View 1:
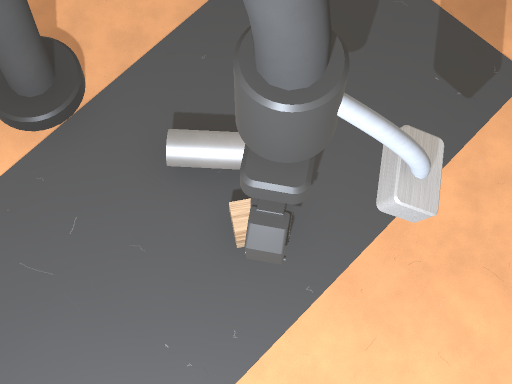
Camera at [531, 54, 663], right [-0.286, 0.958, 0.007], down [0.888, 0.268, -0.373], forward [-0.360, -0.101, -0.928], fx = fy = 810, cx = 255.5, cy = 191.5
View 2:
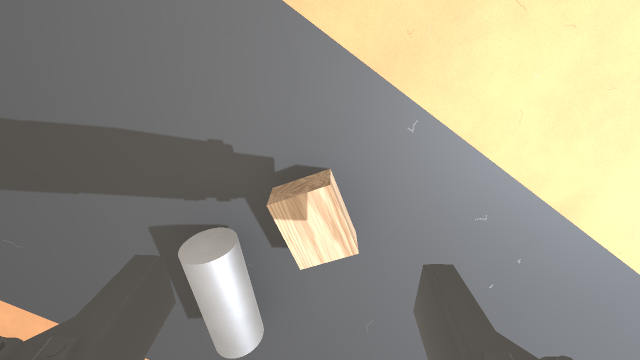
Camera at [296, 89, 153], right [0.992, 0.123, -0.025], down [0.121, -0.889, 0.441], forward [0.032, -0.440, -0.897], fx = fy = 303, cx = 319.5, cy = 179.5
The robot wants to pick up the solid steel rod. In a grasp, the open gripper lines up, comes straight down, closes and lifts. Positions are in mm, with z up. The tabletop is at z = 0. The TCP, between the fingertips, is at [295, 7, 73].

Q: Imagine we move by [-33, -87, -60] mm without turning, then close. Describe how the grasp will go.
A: It's held firmly, and lifts cleanly.

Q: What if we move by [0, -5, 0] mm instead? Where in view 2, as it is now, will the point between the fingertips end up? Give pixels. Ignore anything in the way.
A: [292, 294]

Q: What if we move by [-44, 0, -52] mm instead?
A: [216, 197]

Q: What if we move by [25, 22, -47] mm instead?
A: [362, 178]

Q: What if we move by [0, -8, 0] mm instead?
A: [291, 300]
